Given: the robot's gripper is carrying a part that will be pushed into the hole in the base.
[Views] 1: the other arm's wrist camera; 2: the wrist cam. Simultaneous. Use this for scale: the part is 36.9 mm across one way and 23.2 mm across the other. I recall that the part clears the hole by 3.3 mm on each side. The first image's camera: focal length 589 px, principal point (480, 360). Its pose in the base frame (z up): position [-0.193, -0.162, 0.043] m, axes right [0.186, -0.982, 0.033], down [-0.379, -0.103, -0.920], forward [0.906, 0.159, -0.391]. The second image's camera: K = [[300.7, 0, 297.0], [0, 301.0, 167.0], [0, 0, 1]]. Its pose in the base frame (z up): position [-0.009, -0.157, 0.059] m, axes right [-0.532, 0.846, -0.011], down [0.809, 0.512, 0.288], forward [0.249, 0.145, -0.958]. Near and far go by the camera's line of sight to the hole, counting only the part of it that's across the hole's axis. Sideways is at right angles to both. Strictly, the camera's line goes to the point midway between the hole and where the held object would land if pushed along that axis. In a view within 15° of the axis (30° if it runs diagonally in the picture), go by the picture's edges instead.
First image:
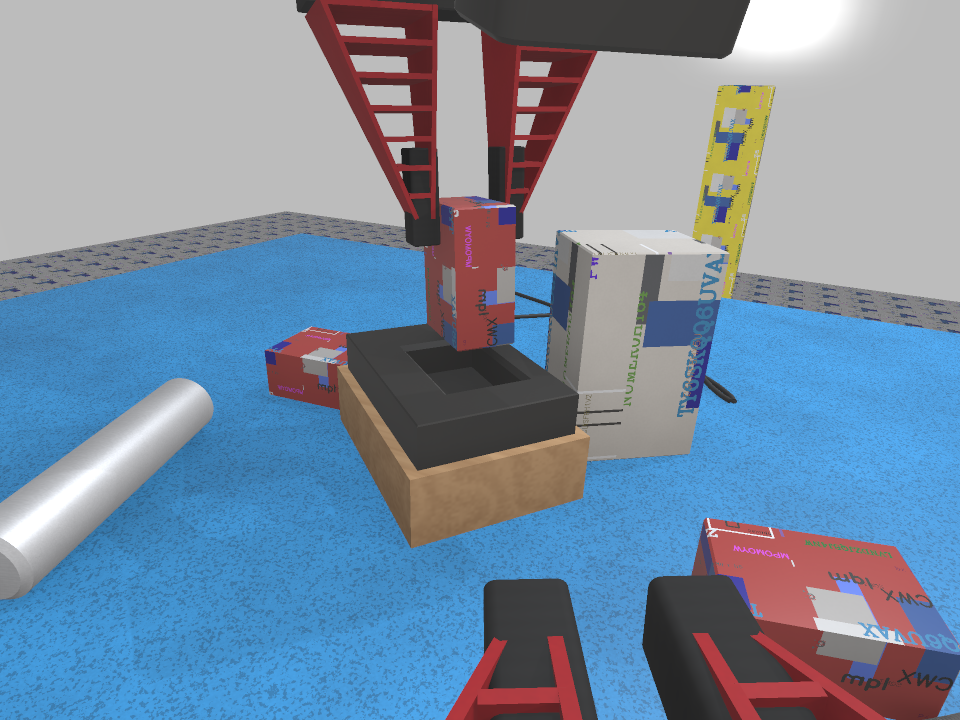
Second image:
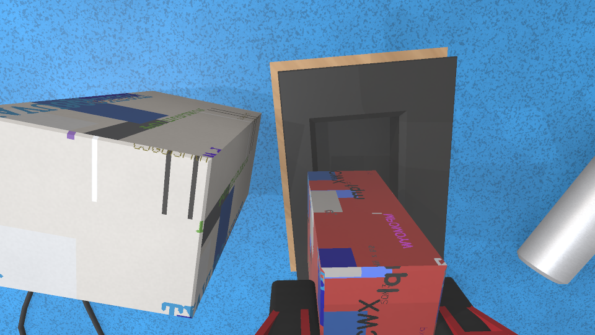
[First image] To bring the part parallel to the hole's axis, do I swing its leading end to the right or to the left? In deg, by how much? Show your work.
Leading end at (468, 334)
50 mm back along its center line: (466, 206)
If it were straight, that would be at (472, 207)
The difference has a component of 5.7 px to the left
At about 2.7 px/mm, that's 5.7 / 2.7 = 2.1 mm
Its tail end leans asin(2.1 / 50) = 2° that way, so its leading end points to the right
So: Left, 2 deg

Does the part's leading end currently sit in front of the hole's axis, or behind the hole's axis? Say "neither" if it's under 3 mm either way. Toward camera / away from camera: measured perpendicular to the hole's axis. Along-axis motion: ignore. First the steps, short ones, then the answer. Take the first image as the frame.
The first image: leading end at (468, 334), hole at (461, 361)
The second image: leading end at (339, 217), hole at (359, 179)
Let g be the gap along the axis, d the offset away from the first image's camera, and s the offset to the right in the first image
s ≈ 2.5 mm
In the first image it looks 11.2 mm out along the axis: 0.92 g + 0.39 d = 11.2
In the second image it looks -13.1 mm across the axis (right is positive): -0.78 d - 0.62 s = -13.1
Solving: g = 5.9 mm, d = 14.8 mm
So: Behind

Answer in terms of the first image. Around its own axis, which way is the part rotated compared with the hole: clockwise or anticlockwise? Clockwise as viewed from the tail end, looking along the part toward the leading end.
Clockwise

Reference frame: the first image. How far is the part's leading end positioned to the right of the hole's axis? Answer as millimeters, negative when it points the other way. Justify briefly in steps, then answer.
Leading end at (468, 334), hole at (461, 361)
Gap along the axis ≈ 5.8 mm
Pushed straight in, it lands at (468, 347)
Its miss has a component of 6.2 px to the right
Scale that way ≈ 2.53 px/mm
Offset = 6.2 / 2.53 = 2.5 mm
So: 2.5

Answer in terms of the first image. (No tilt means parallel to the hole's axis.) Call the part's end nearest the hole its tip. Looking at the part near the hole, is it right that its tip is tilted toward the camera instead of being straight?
Yes

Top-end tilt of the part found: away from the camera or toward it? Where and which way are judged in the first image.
The top end is tilted 2° away from the camera.
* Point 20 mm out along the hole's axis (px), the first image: (462, 311)
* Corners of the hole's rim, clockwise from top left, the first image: (405, 347), (472, 337), (523, 377), (448, 391)
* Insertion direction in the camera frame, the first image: [-0.03, 0.92, 0.39]
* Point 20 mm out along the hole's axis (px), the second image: (371, 200)
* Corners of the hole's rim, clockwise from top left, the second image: (315, 123), (401, 116), (399, 229), (322, 234)
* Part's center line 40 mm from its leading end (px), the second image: (364, 300)
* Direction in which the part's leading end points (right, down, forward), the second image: [-0.02, -0.34, 0.94]
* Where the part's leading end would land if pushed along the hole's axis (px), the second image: (337, 211)

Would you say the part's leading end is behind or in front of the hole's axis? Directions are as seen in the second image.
Behind

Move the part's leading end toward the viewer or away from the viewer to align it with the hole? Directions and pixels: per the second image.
Toward
